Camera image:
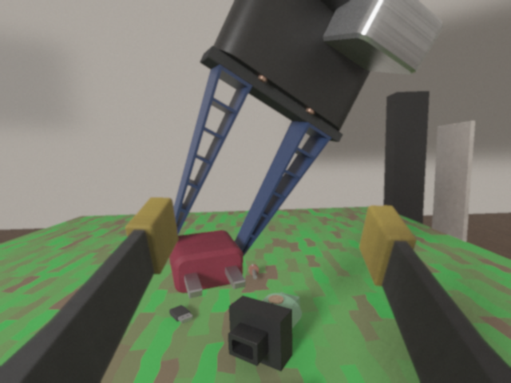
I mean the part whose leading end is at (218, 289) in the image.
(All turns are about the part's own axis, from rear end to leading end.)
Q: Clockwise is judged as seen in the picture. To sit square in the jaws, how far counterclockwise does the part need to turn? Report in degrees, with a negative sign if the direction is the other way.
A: -27
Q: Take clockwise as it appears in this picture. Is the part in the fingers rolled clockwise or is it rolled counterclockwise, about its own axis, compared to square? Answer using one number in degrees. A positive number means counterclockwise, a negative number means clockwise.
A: +27
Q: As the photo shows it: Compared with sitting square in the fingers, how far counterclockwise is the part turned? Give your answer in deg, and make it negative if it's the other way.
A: +27
